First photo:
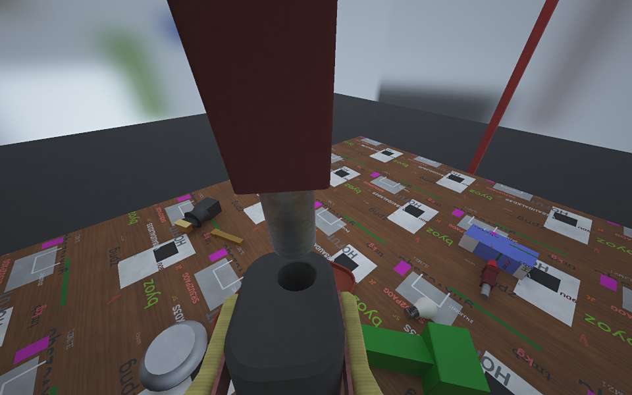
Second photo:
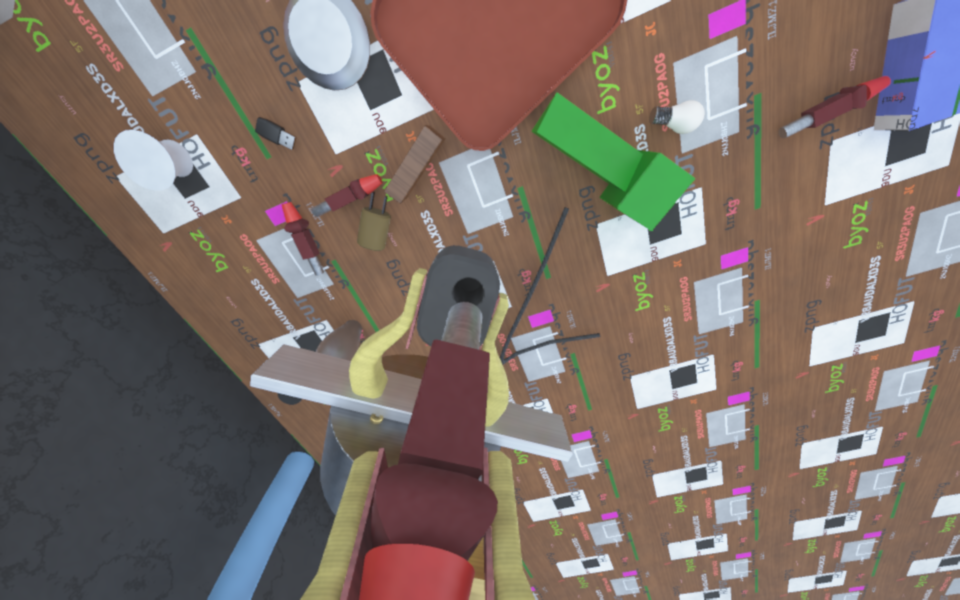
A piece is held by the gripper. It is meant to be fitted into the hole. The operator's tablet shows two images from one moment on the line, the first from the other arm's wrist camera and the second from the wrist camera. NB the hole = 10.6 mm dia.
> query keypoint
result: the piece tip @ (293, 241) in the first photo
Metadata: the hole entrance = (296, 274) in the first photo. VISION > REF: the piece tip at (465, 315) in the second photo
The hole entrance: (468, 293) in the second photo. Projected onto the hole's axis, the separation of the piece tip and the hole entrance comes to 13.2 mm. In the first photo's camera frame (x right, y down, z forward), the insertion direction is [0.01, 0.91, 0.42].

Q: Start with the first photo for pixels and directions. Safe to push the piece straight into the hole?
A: No. Tilt the piece's back end 2 degrees right and 17 degrees farther from the camera, pivoting on its leading end. Move the piece 3.1 mm farther from the camera. Then push it straight in.
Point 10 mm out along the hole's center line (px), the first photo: (294, 244)
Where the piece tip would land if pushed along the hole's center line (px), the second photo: (466, 301)
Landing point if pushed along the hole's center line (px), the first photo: (296, 283)
